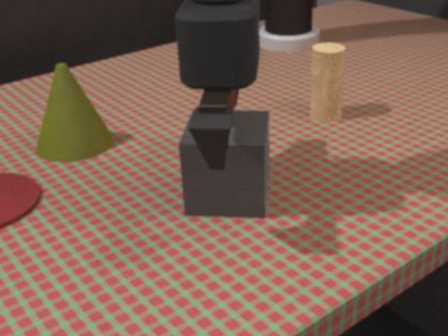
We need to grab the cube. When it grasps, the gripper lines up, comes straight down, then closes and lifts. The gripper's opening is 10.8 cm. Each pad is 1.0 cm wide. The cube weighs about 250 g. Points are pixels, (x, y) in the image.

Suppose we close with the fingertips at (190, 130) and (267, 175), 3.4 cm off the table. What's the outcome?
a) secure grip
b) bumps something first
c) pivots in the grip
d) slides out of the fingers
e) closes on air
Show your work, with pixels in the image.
Way in: a finger hits the cube at (262, 142).
Answer: b
